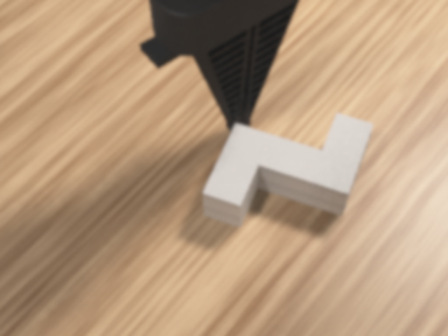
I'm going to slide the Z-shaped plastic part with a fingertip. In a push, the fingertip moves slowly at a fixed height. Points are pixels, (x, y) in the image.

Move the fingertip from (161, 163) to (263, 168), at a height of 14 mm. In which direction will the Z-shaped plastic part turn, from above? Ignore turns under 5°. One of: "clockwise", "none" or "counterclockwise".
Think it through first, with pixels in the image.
In the image, it goes mostly right.
The center of mass is at (289, 169).
The push's line passes through the center of mass.
Pushing right, through the center of mass, slides it with almost no turn.
Answer: none
